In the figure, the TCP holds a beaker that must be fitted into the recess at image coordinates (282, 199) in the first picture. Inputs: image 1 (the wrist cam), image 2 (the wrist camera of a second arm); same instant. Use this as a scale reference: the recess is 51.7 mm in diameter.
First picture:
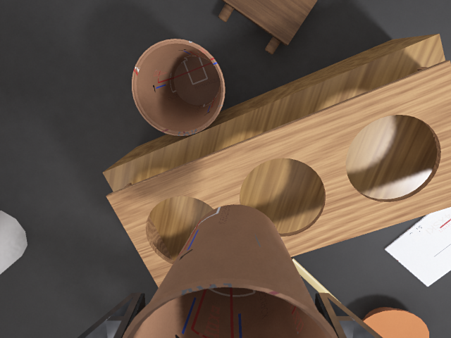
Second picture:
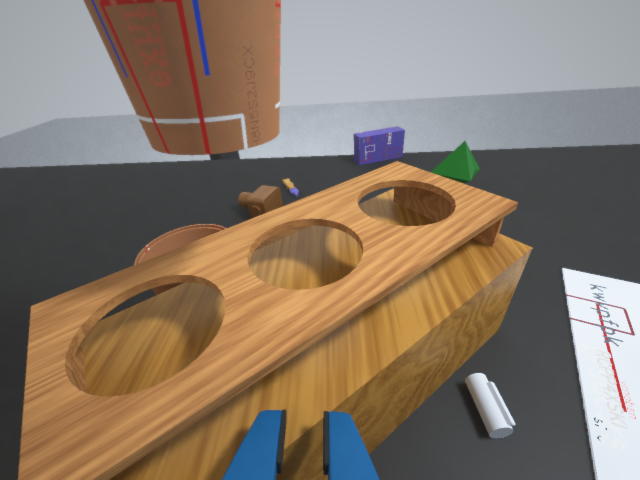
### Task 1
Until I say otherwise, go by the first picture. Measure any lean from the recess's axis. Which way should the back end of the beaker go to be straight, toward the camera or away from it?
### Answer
Away from the camera, by 2.0°.
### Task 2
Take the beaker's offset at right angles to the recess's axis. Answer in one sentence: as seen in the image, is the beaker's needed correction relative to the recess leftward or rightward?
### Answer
Its needed correction is rightward.
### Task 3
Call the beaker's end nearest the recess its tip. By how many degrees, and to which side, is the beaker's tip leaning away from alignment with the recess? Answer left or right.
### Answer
2.6 degrees, left
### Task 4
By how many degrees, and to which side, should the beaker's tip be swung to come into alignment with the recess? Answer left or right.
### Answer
2.6 degrees, right
